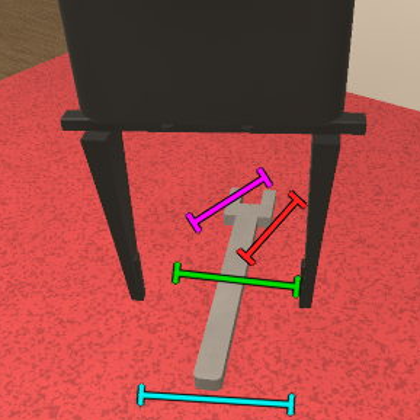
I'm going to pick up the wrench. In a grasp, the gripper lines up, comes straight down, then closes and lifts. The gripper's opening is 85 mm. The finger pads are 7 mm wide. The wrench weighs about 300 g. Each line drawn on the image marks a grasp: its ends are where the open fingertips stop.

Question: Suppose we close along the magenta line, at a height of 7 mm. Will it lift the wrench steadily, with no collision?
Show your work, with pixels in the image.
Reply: Open fingertips: (193, 222) and (264, 177)
Way in: clear.
The fingers overlap it by 3 mm from their tips.
Width at the pads: 21 mm
Once gripped, the pads press on it about 15° from head-on.
Weight: about 300 g
Center of mass: (236, 264), 84 mm horizontally from the middle of where it's gripped
That's more twist than the pads can resist.
Answer: No.
